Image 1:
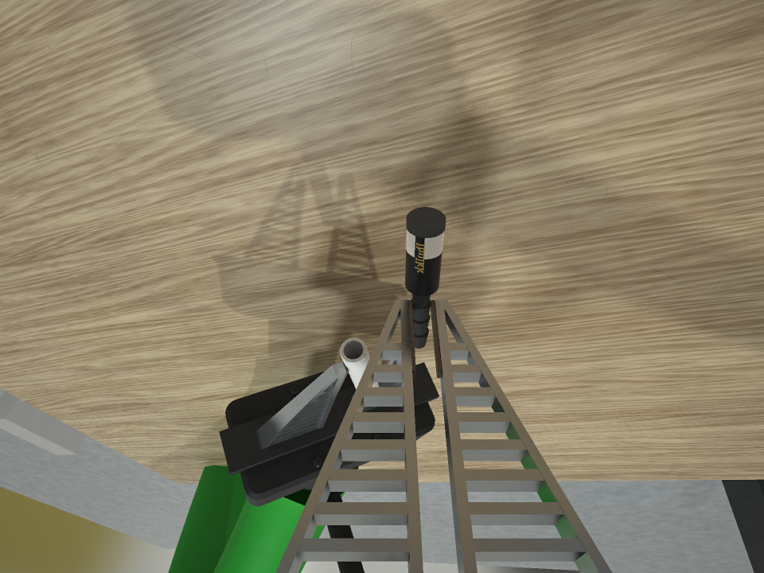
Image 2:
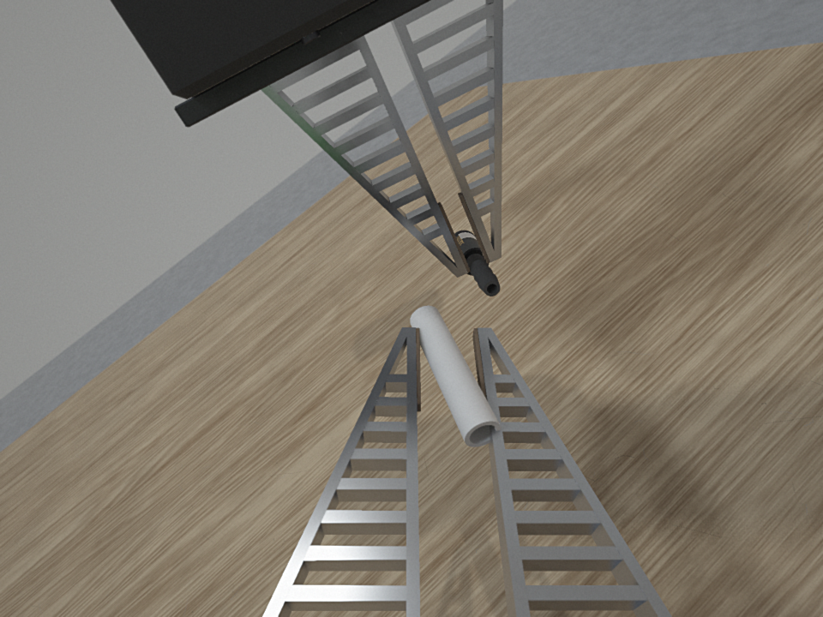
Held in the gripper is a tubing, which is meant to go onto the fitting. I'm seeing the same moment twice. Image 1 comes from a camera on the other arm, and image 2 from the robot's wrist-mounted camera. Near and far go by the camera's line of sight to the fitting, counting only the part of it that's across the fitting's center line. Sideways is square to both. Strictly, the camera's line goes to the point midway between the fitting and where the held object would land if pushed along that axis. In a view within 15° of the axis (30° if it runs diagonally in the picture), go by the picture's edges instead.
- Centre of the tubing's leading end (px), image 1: [353, 349]
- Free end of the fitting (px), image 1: [418, 343]
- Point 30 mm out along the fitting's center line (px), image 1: [415, 392]
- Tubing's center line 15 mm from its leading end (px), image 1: [358, 364]
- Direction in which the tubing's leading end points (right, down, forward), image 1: [-0.09, -0.49, -0.86]
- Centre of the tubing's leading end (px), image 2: [424, 317]
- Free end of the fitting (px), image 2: [492, 288]
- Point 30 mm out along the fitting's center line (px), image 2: [517, 328]
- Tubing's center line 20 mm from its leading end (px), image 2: [445, 359]
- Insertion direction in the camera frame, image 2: [-0.08, -0.40, 0.91]
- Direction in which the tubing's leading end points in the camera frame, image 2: [-0.29, -0.61, 0.74]
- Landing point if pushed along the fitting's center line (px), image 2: [423, 315]
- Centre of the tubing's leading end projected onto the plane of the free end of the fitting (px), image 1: [353, 346]
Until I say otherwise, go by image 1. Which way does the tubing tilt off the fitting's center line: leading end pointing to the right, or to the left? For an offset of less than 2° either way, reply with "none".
Left
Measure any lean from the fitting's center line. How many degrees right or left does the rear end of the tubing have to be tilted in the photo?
5° left.
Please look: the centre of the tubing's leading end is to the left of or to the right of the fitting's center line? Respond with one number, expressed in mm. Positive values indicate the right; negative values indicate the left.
-23.8
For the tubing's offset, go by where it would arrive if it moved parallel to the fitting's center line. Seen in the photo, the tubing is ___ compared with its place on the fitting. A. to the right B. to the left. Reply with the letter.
B
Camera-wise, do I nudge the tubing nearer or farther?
farther
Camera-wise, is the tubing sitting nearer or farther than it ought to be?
nearer
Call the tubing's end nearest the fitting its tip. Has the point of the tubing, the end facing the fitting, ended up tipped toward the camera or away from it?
Toward the camera
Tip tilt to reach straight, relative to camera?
19° away from the camera.
